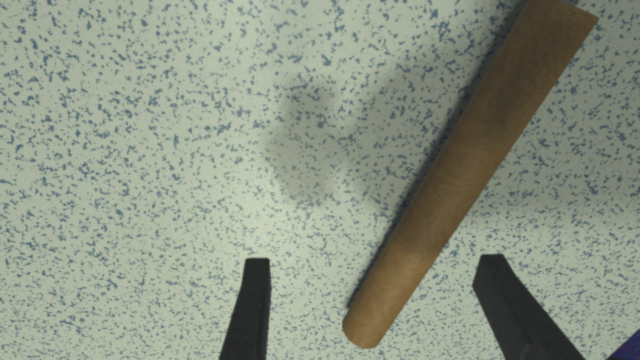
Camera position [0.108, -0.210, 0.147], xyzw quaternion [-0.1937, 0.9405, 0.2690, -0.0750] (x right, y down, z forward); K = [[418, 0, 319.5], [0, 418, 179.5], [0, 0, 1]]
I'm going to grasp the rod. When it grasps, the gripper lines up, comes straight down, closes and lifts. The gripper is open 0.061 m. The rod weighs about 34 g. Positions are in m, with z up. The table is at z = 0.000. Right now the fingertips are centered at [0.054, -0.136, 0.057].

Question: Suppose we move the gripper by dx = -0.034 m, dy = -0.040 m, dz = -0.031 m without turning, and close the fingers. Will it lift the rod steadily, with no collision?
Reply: No.

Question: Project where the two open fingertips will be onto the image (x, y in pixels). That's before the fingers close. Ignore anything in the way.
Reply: [416, 151] and [596, 150]

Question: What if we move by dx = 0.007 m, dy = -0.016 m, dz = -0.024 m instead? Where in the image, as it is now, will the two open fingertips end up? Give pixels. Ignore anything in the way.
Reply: [272, 178] and [459, 177]

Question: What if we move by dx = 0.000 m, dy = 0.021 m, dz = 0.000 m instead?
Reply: [248, 317] and [437, 313]

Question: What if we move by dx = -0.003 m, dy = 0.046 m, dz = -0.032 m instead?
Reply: [243, 294] and [390, 291]

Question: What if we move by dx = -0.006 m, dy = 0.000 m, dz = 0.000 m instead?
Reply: [290, 279] and [491, 275]

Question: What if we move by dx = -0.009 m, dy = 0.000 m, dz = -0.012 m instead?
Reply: [298, 254] and [484, 251]

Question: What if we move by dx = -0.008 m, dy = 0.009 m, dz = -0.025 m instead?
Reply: [286, 245] and [453, 242]

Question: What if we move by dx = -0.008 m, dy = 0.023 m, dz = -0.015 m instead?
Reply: [271, 291] and [441, 288]

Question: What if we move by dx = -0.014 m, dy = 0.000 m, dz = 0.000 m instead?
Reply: [315, 286] and [513, 283]
